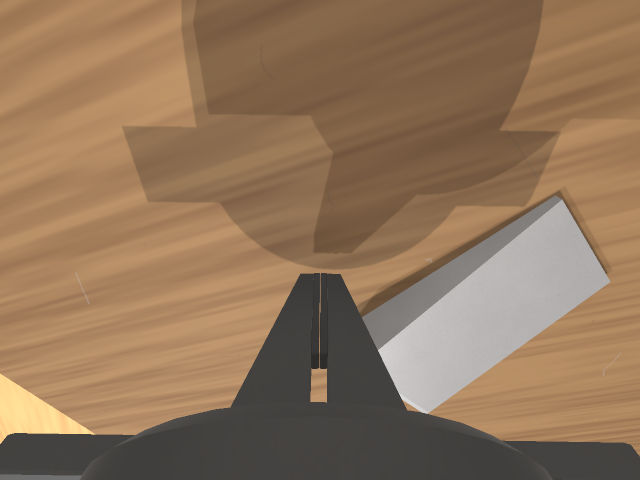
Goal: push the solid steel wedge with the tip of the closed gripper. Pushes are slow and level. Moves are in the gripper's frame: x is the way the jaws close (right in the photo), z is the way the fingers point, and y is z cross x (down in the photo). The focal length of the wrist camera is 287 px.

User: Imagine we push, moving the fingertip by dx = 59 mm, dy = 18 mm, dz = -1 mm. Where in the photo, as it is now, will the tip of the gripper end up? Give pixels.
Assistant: [478, 319]

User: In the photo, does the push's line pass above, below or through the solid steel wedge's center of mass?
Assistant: Above it

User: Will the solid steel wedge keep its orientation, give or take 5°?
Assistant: No
